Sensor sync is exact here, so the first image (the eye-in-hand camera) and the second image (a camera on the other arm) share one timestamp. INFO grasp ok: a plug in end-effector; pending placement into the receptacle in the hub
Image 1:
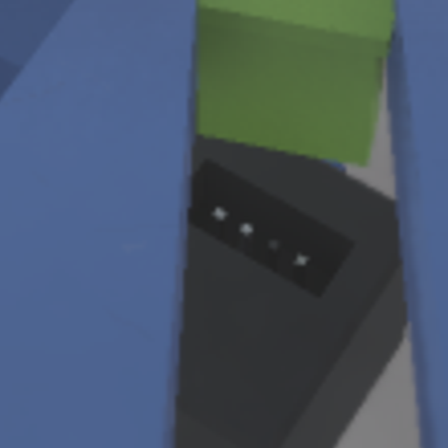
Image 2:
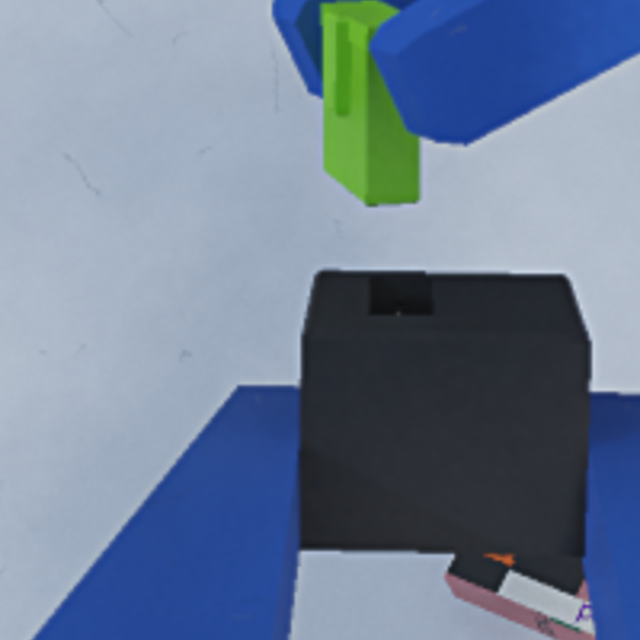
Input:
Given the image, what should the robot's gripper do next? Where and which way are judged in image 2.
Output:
Tilt the plug's back end 3° away from the camera, pivoting on its leading end. Roll it 19° clockwise, as seen from its back end. Shift the plug 3 mm right. Then guide it straight in.
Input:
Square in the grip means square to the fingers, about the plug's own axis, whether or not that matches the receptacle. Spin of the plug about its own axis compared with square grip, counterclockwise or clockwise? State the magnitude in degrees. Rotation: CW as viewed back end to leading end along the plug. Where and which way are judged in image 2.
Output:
clockwise, 11°
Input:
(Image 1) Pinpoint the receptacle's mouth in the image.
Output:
x=261, y=226
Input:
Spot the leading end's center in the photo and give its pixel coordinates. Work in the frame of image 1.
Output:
x=288, y=126
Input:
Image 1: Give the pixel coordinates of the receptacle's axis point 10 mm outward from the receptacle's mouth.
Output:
x=271, y=154
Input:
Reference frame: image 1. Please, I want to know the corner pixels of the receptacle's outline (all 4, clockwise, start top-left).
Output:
x=206, y=157, x=357, y=242, x=319, y=298, x=166, y=210
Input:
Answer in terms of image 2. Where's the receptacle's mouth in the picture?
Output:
x=400, y=295
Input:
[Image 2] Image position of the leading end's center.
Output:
x=370, y=188
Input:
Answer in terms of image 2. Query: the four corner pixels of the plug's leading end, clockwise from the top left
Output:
x=323, y=173, x=375, y=170, x=420, y=204, x=365, y=207
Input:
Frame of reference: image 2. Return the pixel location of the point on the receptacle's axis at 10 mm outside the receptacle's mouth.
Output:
x=402, y=188
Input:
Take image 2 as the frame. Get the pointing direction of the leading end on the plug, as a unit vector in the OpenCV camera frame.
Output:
[-0.01, 0.97, 0.23]
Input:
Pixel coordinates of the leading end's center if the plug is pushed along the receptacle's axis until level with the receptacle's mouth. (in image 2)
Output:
x=368, y=295
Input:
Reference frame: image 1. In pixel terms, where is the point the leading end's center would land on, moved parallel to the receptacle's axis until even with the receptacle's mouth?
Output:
x=278, y=198
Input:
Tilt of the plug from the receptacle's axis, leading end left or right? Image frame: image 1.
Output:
right
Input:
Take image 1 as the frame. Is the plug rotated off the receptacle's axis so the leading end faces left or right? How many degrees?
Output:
right, 3°
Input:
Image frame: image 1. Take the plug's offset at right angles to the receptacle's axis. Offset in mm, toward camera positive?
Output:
-3 mm
